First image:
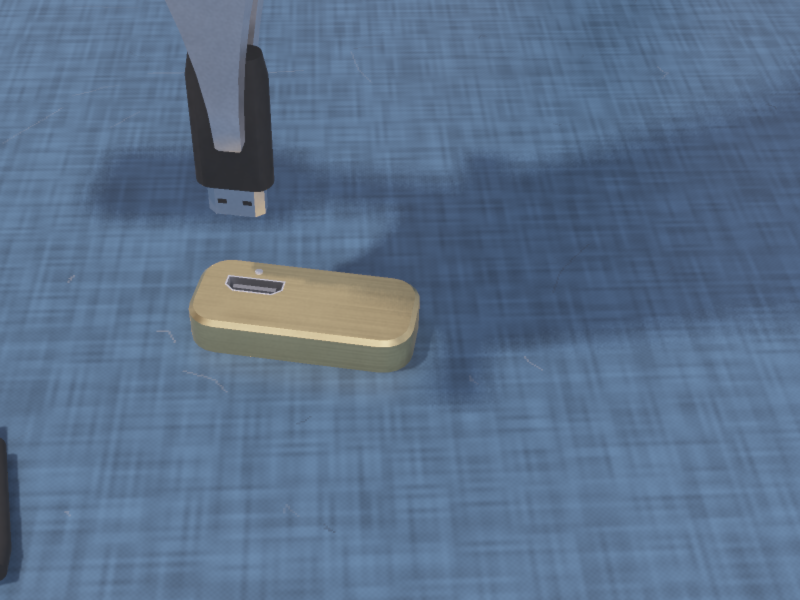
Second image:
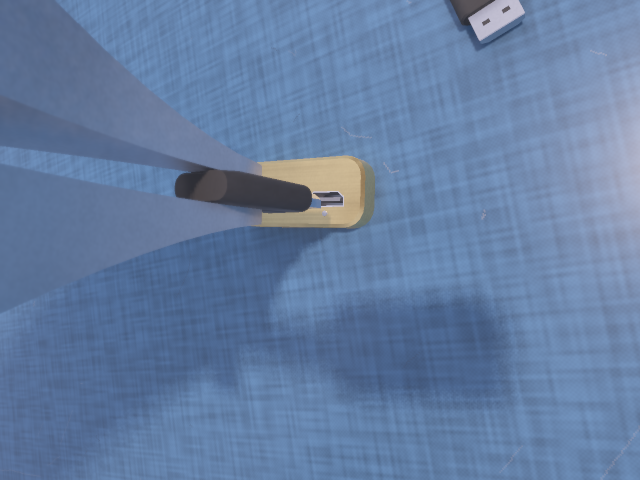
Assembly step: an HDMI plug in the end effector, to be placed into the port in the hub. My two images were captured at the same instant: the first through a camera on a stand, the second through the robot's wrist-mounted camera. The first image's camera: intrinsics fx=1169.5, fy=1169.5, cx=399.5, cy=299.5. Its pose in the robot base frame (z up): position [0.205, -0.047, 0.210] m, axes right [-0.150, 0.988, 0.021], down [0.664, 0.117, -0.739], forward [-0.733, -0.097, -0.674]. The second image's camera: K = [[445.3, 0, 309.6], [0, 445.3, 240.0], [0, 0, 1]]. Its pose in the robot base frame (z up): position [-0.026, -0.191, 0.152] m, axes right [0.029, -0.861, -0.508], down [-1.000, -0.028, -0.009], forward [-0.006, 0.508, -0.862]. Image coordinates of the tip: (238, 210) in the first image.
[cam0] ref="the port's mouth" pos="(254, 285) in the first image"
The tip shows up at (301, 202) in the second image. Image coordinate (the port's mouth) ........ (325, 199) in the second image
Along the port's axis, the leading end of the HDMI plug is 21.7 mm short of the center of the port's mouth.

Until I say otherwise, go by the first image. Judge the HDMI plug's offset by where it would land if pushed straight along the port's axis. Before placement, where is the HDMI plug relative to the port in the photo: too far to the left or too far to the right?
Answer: It's too far to the left.
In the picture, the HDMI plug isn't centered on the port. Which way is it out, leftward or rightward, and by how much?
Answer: Leftward, 2.4 mm
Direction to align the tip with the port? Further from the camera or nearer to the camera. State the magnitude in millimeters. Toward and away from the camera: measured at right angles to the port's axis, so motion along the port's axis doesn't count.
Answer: nearer, 3.8 mm
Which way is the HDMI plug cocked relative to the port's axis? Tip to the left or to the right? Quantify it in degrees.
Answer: left, 0.3°
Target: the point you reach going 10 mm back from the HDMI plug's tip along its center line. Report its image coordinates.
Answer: (235, 177)
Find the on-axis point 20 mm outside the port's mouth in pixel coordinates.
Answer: (249, 224)
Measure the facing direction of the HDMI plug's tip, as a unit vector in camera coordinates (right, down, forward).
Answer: [-0.03, 0.74, 0.67]
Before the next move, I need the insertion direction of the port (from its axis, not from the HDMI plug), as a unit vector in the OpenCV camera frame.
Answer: [-0.02, 0.74, 0.67]
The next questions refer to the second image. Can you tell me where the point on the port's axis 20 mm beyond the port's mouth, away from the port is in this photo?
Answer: (295, 193)
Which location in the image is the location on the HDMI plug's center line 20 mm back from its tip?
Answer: (263, 196)
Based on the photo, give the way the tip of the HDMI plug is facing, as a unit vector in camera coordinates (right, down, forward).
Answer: [0.51, 0.01, 0.86]
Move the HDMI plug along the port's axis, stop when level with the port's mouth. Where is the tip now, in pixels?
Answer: (333, 207)
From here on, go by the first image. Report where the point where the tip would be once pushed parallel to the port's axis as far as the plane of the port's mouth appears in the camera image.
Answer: (244, 276)
